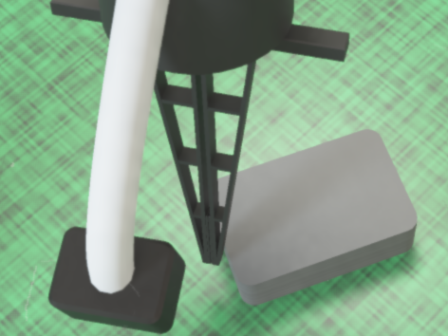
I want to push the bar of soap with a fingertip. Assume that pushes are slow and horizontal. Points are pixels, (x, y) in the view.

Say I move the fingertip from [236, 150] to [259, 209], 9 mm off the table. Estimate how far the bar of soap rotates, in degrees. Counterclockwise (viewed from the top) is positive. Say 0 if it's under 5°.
16
